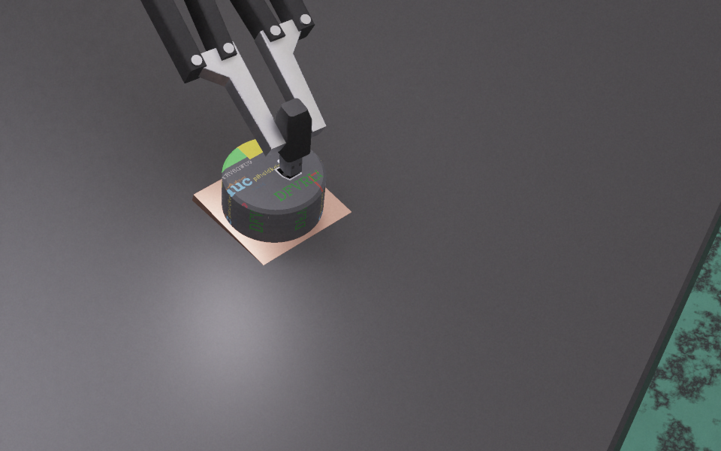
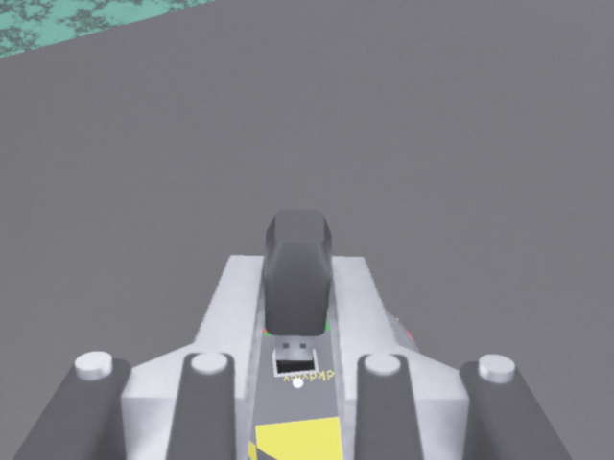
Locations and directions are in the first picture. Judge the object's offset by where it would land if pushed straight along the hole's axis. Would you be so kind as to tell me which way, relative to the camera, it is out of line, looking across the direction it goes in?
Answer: Toward the camera
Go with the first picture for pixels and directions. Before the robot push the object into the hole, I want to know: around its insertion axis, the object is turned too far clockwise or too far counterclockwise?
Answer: Too far clockwise
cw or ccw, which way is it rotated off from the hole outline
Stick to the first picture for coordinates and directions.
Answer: cw
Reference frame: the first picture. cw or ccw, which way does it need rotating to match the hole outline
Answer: ccw
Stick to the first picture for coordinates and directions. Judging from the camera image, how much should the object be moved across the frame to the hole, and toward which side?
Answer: 0.9 mm toward the left
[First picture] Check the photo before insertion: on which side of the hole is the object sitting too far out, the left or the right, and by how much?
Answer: The right, 0.9 mm
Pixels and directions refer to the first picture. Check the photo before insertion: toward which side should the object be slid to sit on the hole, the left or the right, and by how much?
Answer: The left, 0.9 mm
